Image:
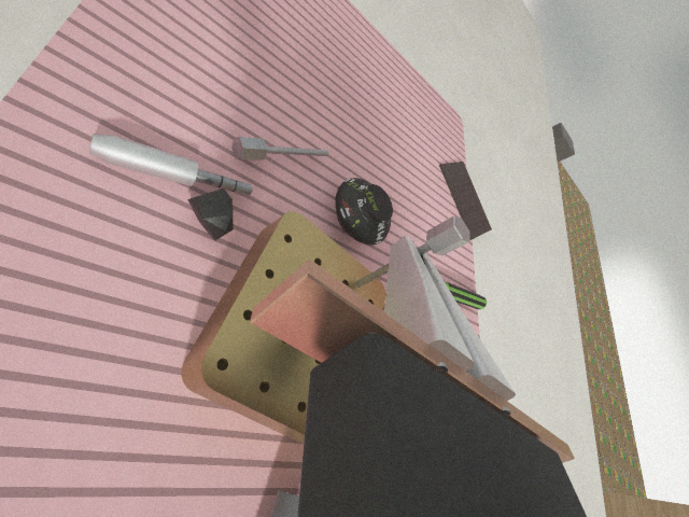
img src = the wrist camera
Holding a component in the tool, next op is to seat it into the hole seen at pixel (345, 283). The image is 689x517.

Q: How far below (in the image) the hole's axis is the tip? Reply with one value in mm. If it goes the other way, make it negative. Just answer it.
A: 3
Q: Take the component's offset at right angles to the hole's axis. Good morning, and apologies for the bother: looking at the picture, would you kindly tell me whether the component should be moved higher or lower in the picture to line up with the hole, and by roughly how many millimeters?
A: Higher, by 3 mm
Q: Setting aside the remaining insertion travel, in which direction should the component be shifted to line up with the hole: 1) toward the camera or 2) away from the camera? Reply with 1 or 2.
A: 1
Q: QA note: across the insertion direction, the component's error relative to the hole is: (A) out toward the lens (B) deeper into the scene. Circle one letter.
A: B
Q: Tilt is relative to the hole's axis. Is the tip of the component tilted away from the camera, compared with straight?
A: No
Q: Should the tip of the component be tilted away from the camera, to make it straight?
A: Yes
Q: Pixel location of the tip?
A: [357, 284]
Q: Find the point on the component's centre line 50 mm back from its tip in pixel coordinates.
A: [428, 246]
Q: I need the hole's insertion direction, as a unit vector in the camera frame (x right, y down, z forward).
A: [-0.65, 0.29, 0.70]
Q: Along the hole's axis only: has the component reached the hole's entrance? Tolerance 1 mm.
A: Yes
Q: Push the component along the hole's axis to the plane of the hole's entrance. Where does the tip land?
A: [357, 284]
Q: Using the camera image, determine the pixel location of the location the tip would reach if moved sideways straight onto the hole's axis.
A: [345, 283]
